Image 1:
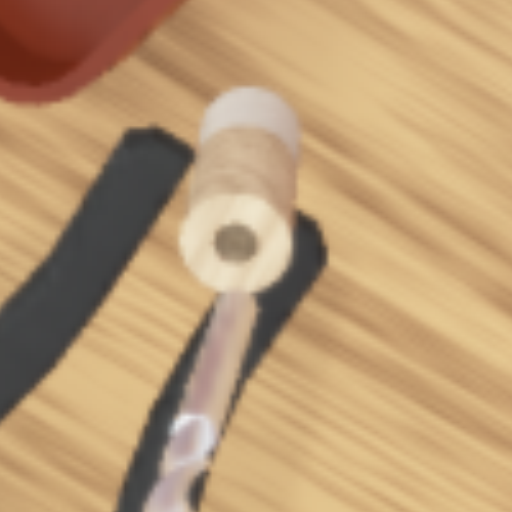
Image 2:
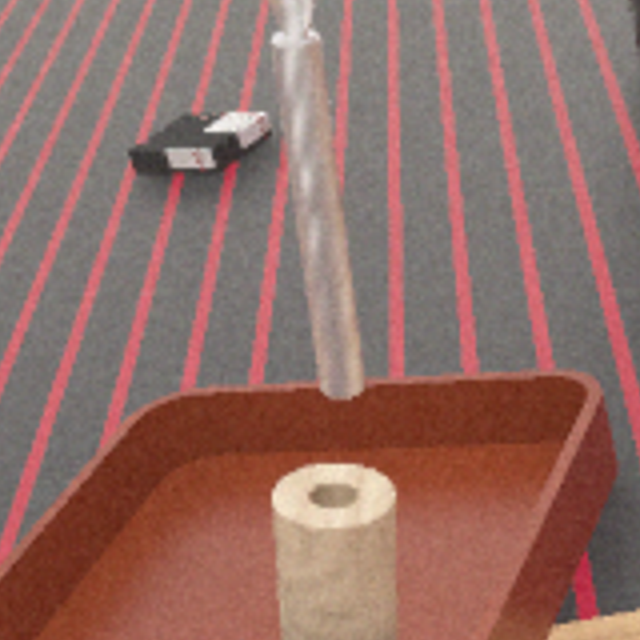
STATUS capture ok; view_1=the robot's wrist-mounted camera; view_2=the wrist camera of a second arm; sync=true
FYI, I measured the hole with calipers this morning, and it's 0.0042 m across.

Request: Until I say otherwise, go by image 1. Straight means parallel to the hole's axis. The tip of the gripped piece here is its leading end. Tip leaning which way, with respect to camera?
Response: Away from the camera.
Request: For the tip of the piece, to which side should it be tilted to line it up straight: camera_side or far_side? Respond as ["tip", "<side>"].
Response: ["tip", "camera_side"]
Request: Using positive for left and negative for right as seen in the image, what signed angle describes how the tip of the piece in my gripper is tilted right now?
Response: -4.1°
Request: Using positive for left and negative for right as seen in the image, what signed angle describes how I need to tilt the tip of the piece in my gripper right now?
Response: 4.1°
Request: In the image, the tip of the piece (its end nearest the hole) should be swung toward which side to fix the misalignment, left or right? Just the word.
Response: left
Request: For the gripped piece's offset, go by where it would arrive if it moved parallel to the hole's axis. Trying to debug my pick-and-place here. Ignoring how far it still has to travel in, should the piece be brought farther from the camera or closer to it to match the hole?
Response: Closer
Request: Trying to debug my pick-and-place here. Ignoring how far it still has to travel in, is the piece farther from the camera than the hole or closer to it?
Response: Farther
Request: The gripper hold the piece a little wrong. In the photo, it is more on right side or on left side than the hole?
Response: Right side
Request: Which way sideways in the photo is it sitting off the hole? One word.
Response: right
